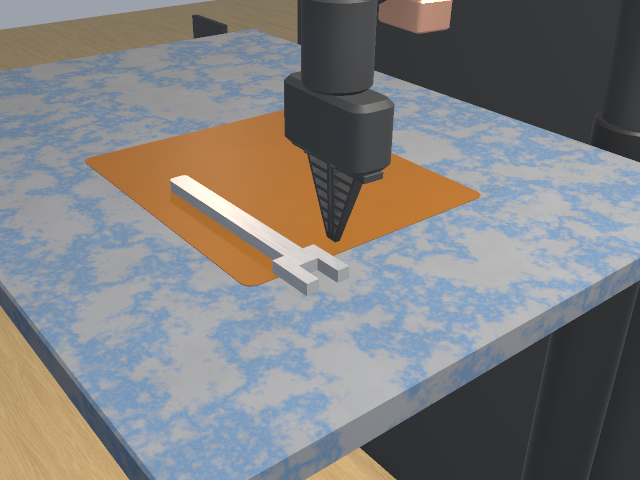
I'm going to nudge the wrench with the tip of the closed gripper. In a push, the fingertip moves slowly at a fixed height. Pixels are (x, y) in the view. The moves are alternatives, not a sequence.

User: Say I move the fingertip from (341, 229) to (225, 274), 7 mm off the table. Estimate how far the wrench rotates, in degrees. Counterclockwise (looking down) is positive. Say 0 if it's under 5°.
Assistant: -31

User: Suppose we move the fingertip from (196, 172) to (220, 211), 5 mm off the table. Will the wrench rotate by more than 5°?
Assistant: Yes.

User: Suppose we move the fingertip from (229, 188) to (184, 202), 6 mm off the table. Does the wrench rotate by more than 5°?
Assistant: Yes.

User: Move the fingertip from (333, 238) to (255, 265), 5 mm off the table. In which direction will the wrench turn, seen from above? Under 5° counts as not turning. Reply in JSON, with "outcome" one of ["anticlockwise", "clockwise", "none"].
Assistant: {"outcome": "clockwise"}

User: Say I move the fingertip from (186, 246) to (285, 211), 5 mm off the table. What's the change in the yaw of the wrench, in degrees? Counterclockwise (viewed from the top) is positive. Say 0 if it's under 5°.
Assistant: -25
